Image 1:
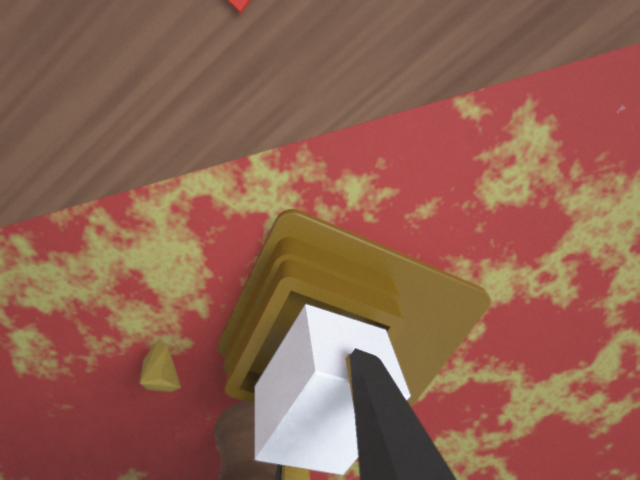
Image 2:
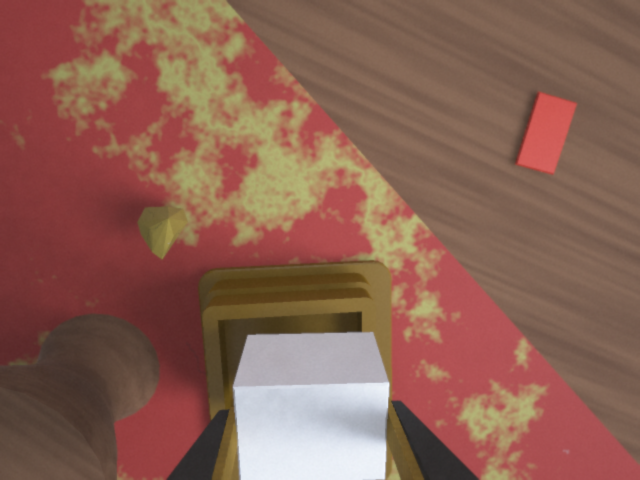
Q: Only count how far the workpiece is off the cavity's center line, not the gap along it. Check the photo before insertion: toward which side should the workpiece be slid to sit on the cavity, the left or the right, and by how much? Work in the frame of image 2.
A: The left, 5.8 mm
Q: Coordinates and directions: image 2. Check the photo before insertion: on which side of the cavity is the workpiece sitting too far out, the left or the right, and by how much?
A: The right, 5.8 mm
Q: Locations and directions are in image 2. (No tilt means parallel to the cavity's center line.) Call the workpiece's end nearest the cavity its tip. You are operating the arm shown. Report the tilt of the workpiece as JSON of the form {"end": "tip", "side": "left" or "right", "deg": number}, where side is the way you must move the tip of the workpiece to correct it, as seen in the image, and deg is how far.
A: {"end": "tip", "side": "left", "deg": 2}
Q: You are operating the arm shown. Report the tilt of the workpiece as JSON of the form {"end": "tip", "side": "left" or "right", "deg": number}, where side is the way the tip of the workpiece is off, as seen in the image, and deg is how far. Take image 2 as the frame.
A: {"end": "tip", "side": "right", "deg": 2}
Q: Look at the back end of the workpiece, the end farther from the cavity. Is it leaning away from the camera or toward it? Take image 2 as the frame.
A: Away
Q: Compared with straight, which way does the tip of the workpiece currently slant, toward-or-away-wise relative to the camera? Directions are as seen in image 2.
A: Toward the camera
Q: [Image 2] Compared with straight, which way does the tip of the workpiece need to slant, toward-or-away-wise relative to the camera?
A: Away from the camera
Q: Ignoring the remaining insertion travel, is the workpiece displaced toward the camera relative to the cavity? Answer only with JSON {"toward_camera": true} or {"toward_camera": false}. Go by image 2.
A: {"toward_camera": true}
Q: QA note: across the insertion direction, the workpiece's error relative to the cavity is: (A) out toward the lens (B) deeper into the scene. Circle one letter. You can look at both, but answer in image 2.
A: A
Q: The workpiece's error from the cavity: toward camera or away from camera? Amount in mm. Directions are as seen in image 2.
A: Toward camera, 0.6 mm.
